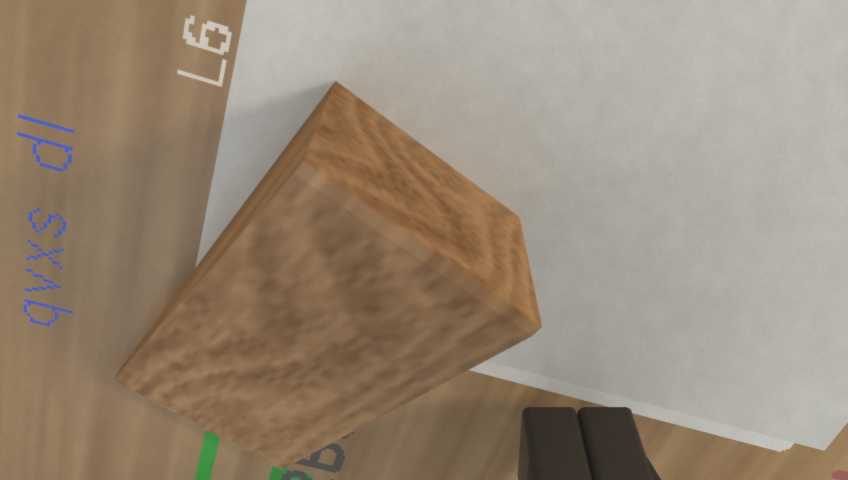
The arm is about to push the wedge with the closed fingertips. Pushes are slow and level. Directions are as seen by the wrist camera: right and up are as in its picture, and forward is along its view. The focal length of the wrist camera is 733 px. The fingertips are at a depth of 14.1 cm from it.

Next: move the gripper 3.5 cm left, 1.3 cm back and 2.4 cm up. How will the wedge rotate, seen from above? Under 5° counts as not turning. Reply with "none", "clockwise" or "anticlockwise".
none
